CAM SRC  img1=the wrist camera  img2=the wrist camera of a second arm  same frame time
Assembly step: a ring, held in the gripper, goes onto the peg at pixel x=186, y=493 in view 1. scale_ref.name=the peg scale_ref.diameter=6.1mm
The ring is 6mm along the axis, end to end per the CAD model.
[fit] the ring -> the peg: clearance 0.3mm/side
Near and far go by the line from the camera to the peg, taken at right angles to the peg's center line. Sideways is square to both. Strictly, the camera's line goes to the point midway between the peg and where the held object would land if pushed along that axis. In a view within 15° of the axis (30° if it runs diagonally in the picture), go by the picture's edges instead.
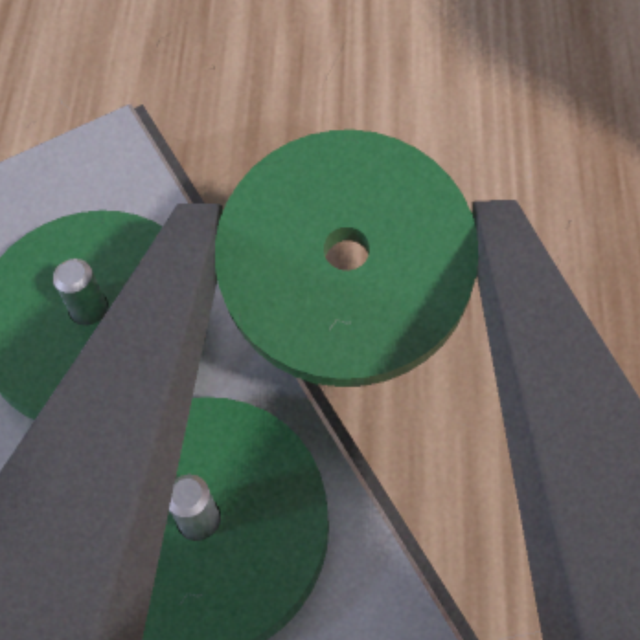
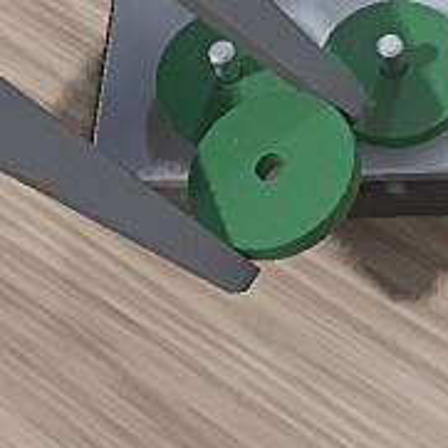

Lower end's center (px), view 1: x=347, y=261
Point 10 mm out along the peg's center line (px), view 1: x=175, y=470
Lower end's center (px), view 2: x=279, y=180
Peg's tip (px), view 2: x=220, y=50
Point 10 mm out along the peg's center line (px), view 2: x=212, y=30
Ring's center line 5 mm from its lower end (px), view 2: x=271, y=169
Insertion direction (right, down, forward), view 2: [0.10, 0.56, 0.82]
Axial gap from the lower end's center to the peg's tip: 6 mm
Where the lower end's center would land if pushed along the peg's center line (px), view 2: x=283, y=189
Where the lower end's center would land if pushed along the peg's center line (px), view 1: x=347, y=279
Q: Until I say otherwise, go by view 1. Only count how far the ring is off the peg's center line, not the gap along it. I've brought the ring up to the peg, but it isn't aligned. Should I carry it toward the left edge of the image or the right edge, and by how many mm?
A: The left edge, 29 mm
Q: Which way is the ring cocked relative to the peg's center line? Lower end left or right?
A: Right
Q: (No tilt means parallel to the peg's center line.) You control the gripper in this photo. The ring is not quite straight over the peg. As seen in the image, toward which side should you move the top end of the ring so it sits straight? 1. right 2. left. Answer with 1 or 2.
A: 1
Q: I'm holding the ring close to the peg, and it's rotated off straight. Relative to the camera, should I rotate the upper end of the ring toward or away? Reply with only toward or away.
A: away
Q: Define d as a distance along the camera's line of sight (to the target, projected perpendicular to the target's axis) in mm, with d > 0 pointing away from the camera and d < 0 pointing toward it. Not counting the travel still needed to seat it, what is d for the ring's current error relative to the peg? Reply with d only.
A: 28
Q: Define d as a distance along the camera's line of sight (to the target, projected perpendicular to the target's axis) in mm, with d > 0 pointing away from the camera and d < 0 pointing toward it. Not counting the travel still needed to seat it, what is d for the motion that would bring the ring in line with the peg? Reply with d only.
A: -28
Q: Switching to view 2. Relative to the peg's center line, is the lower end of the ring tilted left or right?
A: Right
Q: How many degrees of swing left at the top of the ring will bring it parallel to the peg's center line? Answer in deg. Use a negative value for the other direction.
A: -6.6
